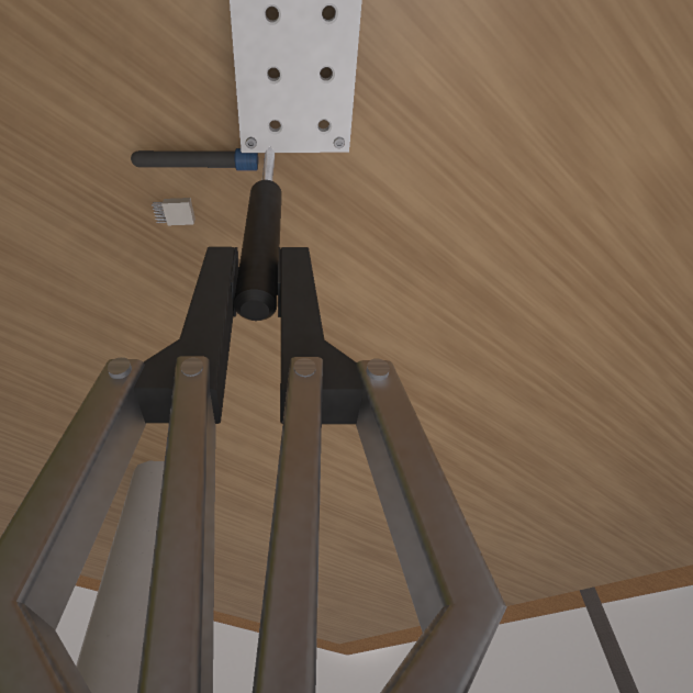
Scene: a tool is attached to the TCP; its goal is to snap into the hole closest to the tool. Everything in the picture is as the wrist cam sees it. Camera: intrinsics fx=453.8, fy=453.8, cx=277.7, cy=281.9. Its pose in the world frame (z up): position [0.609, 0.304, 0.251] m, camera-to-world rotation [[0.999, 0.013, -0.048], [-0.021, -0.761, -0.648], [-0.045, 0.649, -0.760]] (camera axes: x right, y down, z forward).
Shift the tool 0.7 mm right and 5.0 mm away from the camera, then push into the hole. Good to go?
Yes. It's already straight, so go ahead.

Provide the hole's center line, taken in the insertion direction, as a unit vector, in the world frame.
[0.00, 0.00, -1.00]

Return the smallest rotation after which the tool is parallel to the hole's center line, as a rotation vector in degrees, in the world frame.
[0, -1, 0]

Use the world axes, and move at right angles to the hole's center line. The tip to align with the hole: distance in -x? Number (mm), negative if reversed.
0.1

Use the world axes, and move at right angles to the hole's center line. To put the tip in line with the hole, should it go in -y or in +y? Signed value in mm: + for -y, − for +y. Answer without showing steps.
5.0

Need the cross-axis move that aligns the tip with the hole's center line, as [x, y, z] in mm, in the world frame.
[-0.1, -5.0, 0.0]

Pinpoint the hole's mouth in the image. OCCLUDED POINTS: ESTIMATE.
(274, 126)

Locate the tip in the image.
(270, 147)

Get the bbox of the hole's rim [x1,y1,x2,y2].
[268, 120, 280, 132]

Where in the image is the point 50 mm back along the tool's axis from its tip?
(264, 207)

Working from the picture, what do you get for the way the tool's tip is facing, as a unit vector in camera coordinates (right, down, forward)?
[0.03, -0.65, 0.76]

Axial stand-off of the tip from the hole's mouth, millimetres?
35.7 mm

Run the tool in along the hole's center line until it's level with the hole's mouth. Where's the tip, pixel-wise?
(274, 116)
